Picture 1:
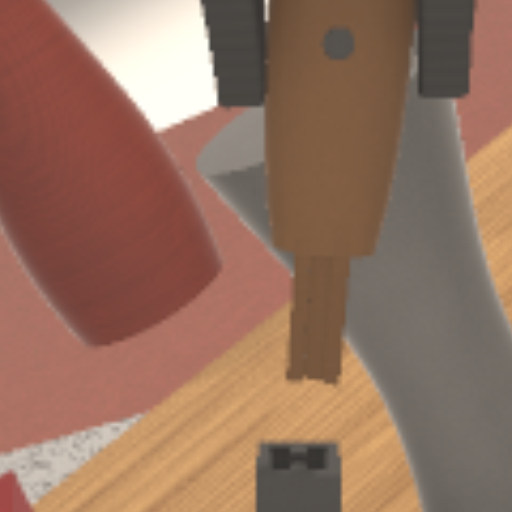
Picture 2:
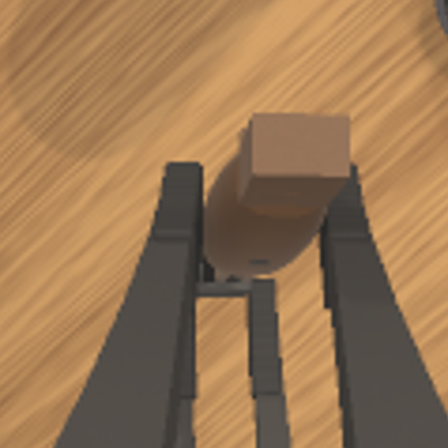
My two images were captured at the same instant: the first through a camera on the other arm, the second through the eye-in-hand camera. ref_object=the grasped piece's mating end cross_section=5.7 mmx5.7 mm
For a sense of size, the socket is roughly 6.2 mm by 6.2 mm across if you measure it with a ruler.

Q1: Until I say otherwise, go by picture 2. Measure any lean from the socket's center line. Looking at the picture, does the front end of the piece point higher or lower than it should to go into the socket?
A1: lower
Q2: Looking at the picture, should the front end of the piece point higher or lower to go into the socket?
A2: higher
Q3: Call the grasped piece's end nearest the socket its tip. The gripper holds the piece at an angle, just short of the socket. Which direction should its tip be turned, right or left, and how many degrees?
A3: Right, 4 degrees
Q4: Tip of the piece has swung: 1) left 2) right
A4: 1
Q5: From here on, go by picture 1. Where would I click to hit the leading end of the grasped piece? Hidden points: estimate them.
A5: [313, 376]
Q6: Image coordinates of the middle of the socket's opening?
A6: [298, 457]
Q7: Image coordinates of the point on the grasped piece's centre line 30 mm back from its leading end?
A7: [336, 89]
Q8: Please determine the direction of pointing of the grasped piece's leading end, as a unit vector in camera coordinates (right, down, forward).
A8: [-0.07, 0.93, 0.37]
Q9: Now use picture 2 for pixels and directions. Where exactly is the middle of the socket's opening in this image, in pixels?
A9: [221, 262]
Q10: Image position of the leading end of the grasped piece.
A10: [233, 262]
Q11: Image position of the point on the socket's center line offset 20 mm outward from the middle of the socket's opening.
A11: [224, 252]
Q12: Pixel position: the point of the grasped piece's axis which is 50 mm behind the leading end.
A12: [275, 190]
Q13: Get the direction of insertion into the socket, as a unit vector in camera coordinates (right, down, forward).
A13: [-0.05, 0.18, 0.98]
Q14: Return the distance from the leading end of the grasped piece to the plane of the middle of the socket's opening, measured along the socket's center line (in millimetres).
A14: 10.1 mm
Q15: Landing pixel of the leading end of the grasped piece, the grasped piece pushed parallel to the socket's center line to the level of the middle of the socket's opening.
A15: [231, 267]
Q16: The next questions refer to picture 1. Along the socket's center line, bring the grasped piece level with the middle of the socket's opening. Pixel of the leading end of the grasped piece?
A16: [313, 460]
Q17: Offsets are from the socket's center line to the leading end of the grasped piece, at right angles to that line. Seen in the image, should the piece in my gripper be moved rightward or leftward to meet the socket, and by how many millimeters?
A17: Leftward, 1.6 mm
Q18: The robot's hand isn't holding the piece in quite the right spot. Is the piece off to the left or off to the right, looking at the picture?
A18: It's off to the right.
